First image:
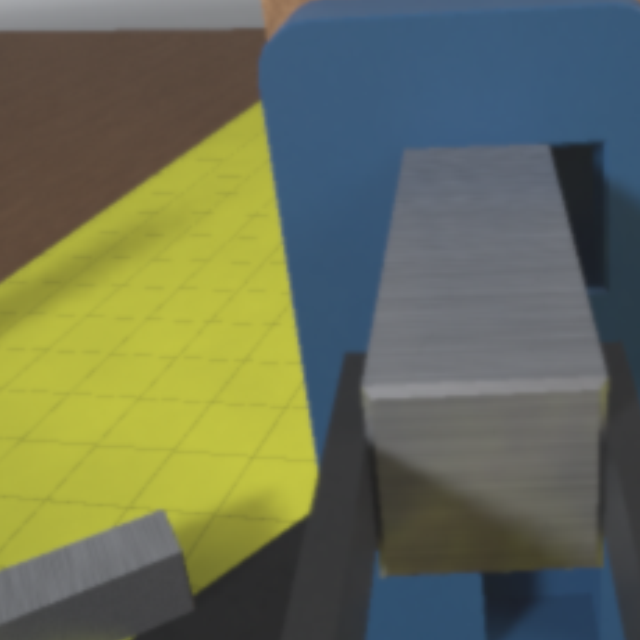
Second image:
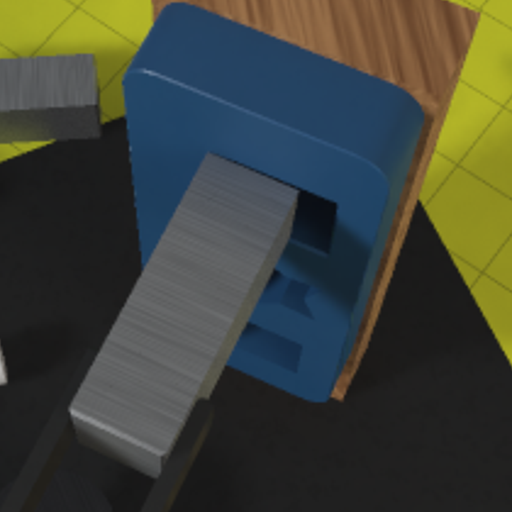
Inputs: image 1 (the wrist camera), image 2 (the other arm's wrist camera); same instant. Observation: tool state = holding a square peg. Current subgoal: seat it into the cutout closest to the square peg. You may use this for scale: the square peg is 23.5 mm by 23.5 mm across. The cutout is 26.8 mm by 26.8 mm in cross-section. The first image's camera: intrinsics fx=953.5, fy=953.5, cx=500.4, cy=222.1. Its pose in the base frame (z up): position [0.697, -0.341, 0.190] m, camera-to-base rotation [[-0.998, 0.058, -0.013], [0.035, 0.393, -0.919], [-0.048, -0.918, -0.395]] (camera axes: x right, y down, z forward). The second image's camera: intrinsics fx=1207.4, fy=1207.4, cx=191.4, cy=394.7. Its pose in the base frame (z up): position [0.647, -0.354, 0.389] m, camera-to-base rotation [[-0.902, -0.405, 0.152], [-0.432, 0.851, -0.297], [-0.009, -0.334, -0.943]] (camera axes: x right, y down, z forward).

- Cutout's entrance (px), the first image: (526, 224)
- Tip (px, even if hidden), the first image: (478, 211)
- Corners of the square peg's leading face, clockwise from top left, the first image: (410, 152), (542, 147), (543, 266), (418, 271)
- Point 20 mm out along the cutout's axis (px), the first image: (534, 276)
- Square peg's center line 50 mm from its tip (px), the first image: (484, 369)
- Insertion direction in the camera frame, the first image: [-0.04, -0.39, 0.92]
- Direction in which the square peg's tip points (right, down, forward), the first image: [-0.04, -0.39, 0.92]
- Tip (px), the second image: (251, 192)
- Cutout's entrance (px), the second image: (280, 210)
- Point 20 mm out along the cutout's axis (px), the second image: (246, 278)
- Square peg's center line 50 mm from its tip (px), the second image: (160, 366)
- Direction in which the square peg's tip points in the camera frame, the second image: [0.43, -0.85, 0.30]
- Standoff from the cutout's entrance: 0 mm
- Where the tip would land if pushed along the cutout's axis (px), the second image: (251, 192)
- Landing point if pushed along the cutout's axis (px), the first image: (478, 210)

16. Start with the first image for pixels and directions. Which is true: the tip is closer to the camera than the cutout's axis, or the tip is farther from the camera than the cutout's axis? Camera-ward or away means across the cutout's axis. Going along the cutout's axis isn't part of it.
Closer

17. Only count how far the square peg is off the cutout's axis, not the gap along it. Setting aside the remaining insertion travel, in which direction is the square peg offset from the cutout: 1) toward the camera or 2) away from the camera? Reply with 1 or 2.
1
